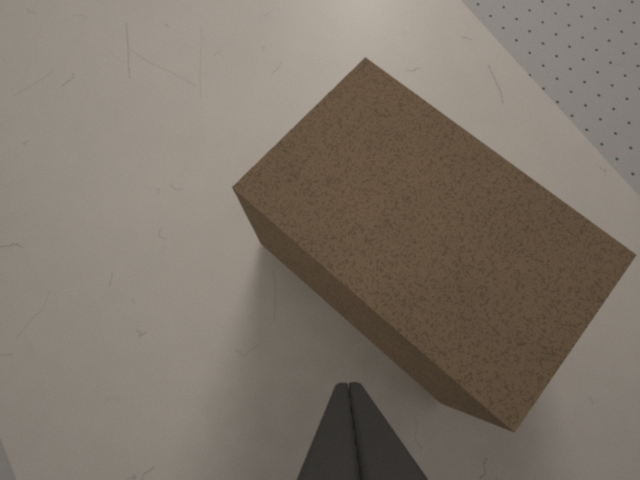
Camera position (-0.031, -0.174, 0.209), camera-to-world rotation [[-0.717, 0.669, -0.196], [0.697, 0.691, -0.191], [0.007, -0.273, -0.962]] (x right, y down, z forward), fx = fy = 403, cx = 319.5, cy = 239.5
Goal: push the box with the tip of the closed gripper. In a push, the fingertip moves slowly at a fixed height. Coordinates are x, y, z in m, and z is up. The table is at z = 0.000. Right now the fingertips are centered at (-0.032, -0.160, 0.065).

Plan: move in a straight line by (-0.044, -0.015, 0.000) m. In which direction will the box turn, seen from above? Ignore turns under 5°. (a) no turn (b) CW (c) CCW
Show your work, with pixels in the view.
The push goes from (347, 386) to (404, 265).
In the view, it goes mostly up.
The center of mass is at (406, 248). Projected to the push's height, it's at (422, 229).
The push's line passes through the center of mass.
Pushing up, through the center of mass, slides it with almost no turn.
Answer: a

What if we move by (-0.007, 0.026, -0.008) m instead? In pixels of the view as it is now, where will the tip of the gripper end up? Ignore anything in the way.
(412, 424)

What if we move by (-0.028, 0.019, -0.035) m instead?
(419, 364)
